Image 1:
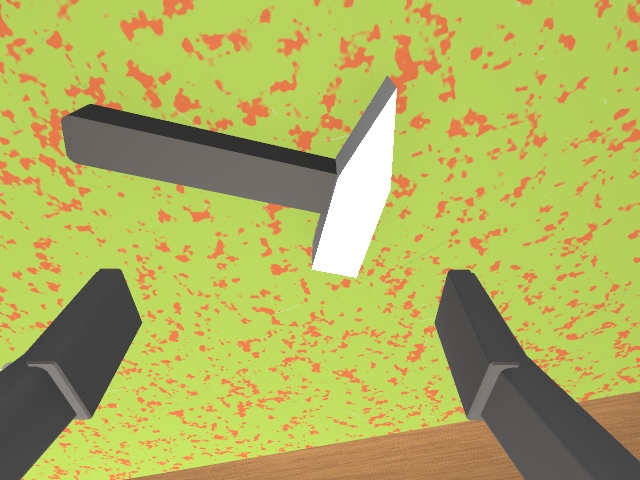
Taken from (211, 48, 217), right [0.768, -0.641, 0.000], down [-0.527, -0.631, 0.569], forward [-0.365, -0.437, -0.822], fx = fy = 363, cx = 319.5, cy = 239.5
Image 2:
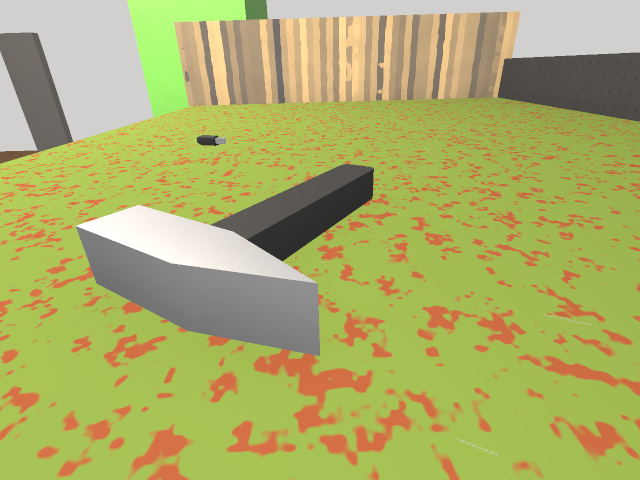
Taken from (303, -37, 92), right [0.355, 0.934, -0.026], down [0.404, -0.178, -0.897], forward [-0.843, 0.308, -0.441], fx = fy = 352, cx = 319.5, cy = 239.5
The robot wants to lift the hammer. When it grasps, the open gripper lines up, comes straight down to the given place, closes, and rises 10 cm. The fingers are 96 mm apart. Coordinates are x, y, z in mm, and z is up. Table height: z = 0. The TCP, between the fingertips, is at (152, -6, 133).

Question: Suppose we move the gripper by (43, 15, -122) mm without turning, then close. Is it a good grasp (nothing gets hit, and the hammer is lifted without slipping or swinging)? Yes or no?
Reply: No
